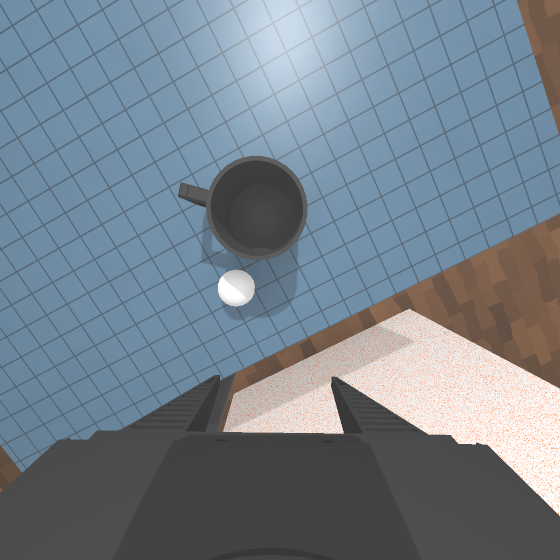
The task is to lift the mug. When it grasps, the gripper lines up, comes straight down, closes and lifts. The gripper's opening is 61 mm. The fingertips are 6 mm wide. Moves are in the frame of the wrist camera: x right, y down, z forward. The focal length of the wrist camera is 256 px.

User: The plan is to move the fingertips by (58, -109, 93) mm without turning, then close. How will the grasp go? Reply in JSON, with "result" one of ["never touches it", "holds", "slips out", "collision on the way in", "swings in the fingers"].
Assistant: {"result": "collision on the way in"}

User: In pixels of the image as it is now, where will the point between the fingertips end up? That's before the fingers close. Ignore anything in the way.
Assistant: (341, 221)
